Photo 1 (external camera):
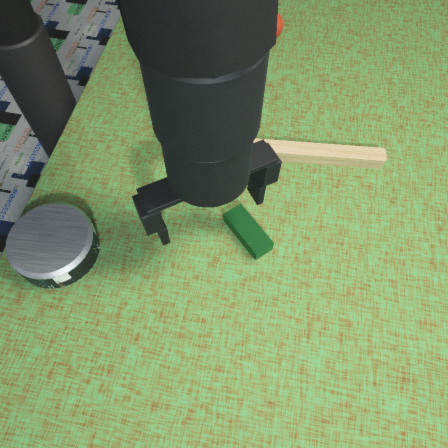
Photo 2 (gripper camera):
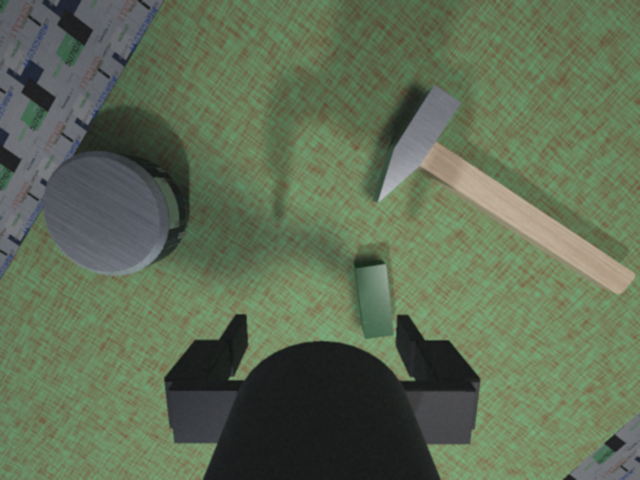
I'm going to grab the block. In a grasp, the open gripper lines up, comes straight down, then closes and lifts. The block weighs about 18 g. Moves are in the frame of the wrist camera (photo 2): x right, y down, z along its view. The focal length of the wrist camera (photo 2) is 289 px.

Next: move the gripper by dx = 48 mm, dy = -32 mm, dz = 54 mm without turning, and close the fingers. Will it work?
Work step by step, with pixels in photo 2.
Open fingertips: (325, 267) and (438, 267)
Their height above the table: 8 mm
Way in: clear.
The fingers overlap it by 7 mm from their tips.
Width at the pads: 22 mm
Once gripped, the pads press on it head-on.
Weight: about 18 g
Center of mass: (373, 298), 25 mm horizontally from the middle of where it's gripped
The pads can hold that.
Answer: Yes
